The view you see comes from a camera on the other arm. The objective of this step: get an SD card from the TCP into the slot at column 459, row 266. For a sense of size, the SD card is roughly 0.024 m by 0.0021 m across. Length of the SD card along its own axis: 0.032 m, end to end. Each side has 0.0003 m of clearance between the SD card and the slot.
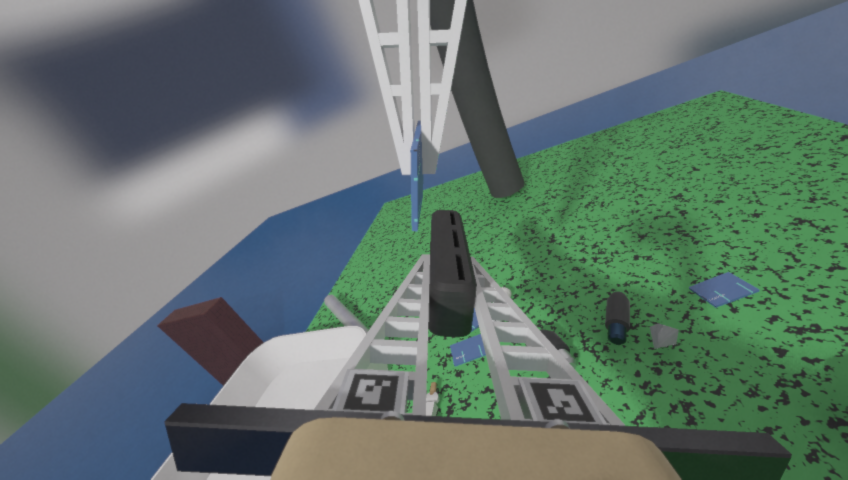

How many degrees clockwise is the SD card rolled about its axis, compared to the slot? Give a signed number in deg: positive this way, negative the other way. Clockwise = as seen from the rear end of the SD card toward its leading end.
3
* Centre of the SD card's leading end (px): (417, 212)
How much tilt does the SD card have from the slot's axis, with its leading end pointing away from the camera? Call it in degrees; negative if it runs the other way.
17
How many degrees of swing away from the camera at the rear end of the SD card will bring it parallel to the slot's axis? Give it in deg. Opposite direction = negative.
17
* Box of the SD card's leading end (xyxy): [411, 195, 423, 231]
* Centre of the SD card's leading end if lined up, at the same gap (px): (465, 208)
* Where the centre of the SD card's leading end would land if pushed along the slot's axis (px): (416, 273)
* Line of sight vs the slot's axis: 62 deg
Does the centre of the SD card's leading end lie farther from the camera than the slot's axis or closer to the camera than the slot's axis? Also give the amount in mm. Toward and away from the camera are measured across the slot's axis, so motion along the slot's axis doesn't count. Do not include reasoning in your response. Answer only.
9 mm closer
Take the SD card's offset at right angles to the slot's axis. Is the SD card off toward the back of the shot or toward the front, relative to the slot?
Toward the front
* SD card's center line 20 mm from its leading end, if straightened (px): (419, 161)
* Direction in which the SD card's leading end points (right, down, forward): [-0.01, 0.76, 0.65]
